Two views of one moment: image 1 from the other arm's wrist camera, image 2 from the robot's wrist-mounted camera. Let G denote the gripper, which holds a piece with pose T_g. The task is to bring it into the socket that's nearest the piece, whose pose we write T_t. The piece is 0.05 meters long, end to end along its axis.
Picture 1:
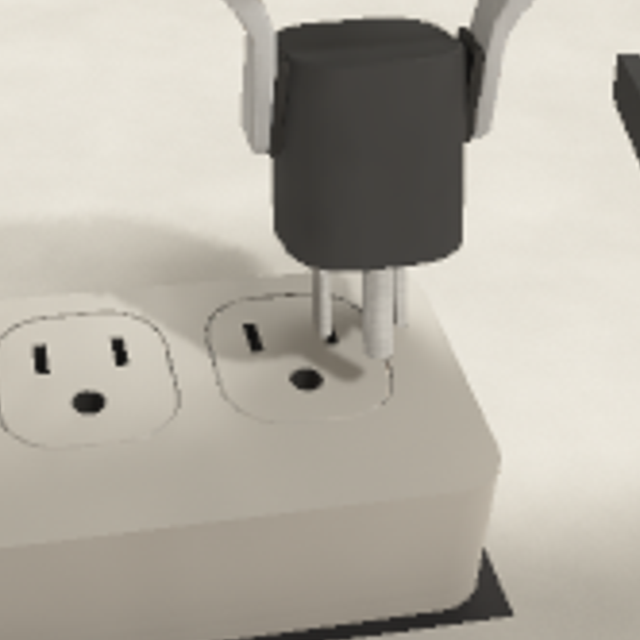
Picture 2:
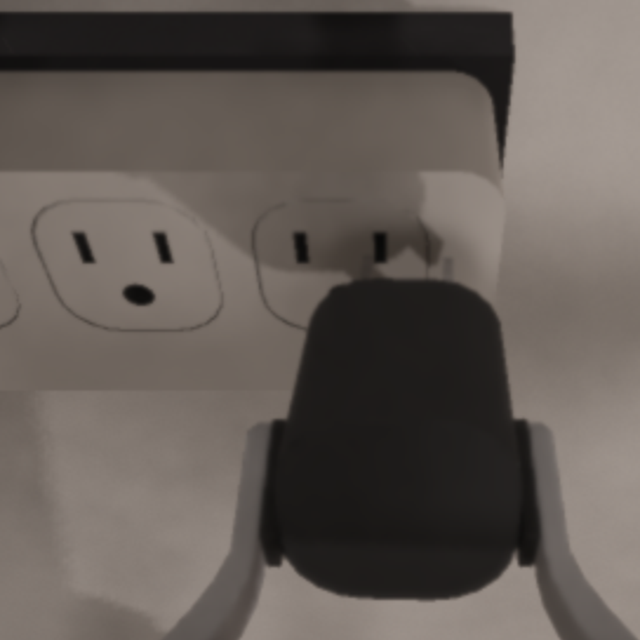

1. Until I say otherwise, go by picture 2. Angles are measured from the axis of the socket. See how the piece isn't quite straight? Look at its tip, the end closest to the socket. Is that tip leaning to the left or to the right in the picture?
Right
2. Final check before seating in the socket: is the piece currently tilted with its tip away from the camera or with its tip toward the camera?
It is tilted with its tip 17° away from the camera.
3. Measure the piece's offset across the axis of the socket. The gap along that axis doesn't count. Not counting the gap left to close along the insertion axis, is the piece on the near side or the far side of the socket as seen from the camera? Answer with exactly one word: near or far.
far
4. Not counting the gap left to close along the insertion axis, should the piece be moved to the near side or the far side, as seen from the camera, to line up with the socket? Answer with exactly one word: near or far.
near
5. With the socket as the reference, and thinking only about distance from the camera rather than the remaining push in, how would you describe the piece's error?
Further from the camera than the target
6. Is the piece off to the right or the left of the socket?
It's off to the right.
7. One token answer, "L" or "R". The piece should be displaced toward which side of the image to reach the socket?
L
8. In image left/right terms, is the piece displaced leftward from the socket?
No
